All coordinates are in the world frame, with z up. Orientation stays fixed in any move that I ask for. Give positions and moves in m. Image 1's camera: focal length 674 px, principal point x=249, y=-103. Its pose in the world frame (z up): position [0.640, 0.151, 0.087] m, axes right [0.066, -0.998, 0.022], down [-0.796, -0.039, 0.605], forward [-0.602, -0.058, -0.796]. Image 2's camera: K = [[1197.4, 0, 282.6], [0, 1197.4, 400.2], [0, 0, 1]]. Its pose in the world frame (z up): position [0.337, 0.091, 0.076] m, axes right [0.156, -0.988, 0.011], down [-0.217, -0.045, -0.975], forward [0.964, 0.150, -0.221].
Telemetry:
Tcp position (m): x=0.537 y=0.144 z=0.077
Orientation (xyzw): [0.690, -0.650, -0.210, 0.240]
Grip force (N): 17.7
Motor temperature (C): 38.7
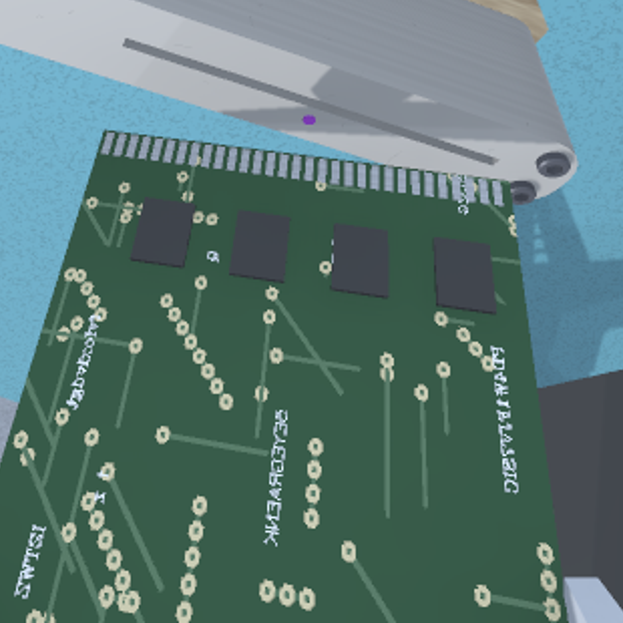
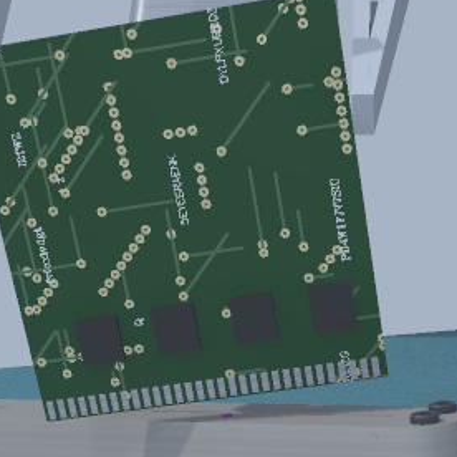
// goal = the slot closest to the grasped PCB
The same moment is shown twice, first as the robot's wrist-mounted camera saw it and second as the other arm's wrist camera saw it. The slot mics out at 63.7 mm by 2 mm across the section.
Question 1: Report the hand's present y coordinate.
0.144
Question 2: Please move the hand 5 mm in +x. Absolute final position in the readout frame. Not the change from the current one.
x=0.542 y=0.144 z=0.077
